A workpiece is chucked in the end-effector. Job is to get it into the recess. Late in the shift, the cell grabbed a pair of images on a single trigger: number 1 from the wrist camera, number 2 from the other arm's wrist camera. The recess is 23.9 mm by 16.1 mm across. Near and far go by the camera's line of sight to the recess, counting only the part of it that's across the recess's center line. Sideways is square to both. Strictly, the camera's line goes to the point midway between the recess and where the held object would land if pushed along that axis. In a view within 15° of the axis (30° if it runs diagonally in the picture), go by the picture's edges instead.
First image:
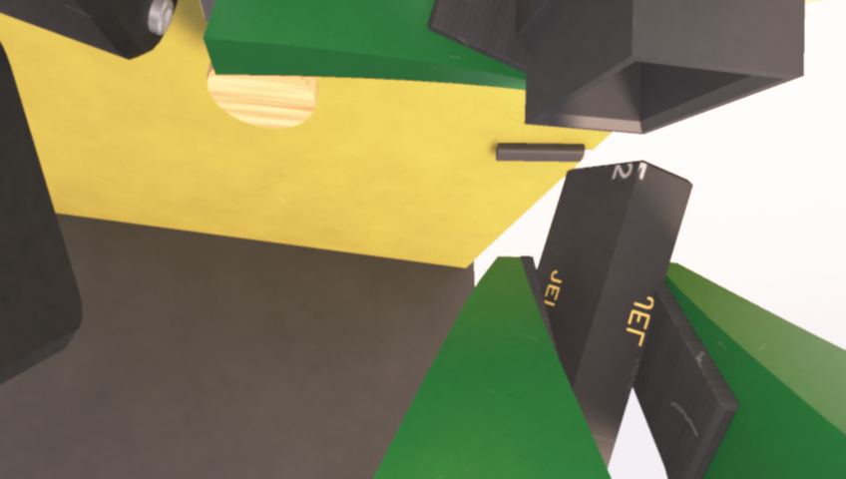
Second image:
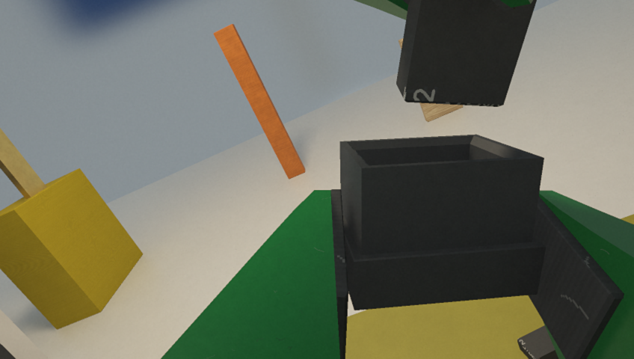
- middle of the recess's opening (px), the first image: [639, 104]
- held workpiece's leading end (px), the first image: [625, 173]
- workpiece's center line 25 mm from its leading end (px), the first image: [573, 343]
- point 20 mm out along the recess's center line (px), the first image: [635, 251]
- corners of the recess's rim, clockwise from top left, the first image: [546, 121], [639, 67], [764, 81], [639, 130]
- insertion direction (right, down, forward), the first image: [0.04, -1.00, 0.03]
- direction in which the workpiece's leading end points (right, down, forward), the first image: [0.30, -0.95, 0.03]
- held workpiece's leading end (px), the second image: [446, 97]
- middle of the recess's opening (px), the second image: [428, 148]
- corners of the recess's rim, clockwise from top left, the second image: [354, 143], [470, 137], [518, 154], [374, 163]
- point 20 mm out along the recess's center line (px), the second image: [434, 29]
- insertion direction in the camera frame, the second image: [0.03, 0.96, 0.29]
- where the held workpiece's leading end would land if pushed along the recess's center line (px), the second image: [442, 147]
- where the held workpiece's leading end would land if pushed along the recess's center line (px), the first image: [627, 109]

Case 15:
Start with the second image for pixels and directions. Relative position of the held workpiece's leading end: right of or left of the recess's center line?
right

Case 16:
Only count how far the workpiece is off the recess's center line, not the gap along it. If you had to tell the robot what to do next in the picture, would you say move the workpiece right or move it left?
I'd say move it left.

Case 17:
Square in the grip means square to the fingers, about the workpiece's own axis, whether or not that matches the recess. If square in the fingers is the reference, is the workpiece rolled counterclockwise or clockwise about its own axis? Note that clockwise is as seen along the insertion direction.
clockwise

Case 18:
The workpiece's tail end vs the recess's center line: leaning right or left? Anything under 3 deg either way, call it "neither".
right

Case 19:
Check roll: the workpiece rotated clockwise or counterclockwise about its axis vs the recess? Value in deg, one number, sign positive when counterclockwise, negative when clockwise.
-6.8

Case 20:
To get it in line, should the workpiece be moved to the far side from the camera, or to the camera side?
To the camera side, 0.9 mm.

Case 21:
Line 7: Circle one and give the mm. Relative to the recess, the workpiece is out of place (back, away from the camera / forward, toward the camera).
Back, away from the camera, 0.9 mm

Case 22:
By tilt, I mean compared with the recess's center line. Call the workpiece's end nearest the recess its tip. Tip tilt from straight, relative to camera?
12.9° away from the camera.

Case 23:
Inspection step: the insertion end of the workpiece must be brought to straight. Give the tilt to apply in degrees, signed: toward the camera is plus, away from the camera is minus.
12.9°
